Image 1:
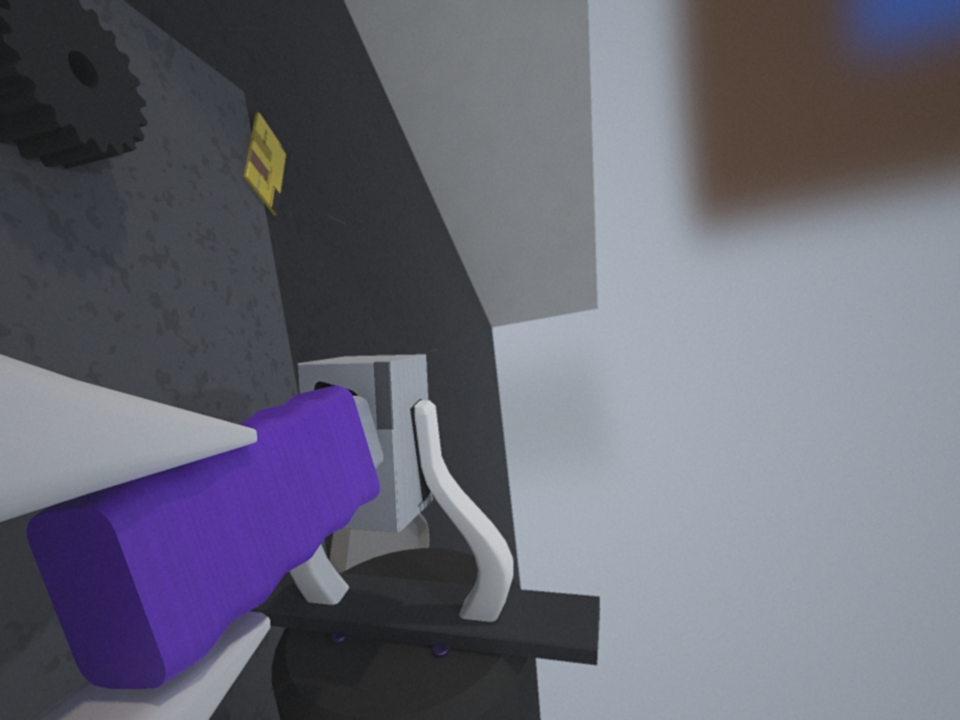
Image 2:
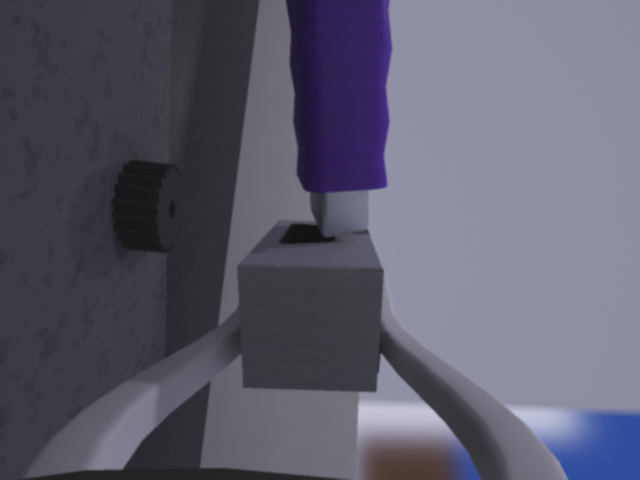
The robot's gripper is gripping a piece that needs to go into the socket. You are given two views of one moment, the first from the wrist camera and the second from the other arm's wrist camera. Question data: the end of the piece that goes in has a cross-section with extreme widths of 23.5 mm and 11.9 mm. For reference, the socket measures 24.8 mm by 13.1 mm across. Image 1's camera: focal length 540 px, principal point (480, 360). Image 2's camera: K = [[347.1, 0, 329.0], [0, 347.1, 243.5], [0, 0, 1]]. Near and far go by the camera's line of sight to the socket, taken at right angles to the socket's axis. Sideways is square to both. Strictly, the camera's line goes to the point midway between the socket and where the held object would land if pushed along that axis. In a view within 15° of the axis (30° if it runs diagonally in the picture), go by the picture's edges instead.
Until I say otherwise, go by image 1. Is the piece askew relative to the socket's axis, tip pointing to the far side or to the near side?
near side
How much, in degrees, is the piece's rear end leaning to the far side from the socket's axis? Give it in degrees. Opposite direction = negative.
5
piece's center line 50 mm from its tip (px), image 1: (209, 527)
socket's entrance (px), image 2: (310, 232)
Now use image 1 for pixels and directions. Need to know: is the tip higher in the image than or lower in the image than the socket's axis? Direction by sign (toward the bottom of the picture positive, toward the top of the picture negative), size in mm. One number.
3.2
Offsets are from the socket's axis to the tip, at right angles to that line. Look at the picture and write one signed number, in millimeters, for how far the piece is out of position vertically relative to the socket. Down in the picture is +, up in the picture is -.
+3.2 mm
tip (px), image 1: (356, 432)
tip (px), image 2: (338, 221)
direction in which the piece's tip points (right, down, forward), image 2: [0.03, 0.93, 0.36]
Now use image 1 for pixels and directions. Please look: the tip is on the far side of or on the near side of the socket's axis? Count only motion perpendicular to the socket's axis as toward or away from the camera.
near side
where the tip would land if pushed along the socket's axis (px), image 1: (363, 429)
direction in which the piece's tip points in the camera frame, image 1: [0.29, -0.20, 0.94]
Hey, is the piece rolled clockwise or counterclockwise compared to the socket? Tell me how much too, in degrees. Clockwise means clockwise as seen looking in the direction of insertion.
counterclockwise, 11°
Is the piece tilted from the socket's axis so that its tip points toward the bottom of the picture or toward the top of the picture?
up
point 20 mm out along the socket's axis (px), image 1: (294, 444)
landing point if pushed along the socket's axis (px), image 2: (337, 234)
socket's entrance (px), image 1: (338, 427)
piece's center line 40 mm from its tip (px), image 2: (334, 44)
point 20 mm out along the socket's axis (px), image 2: (310, 154)
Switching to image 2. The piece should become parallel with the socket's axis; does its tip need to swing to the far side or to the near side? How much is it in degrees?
near side, 7°
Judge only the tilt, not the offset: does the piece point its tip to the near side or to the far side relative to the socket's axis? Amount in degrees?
far side, 7°
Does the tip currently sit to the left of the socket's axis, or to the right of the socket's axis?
right
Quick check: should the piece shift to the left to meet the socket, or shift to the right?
It should shift to the left.
